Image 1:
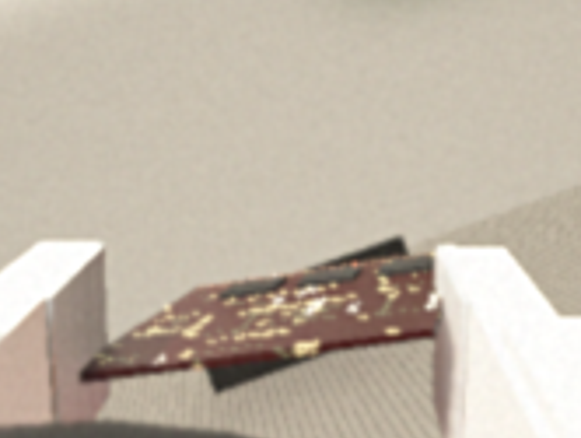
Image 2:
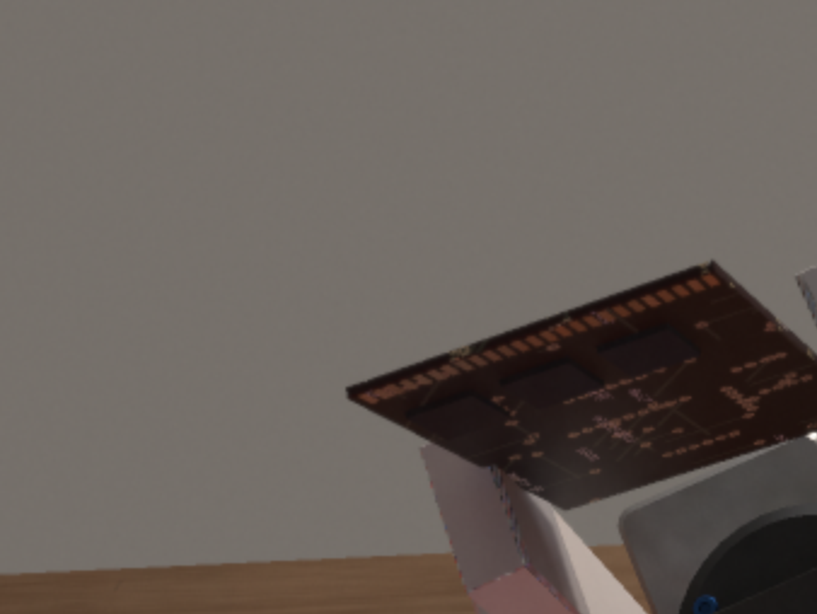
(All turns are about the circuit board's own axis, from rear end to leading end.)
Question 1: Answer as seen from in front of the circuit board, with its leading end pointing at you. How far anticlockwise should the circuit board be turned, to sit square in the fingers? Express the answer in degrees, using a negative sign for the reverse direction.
10
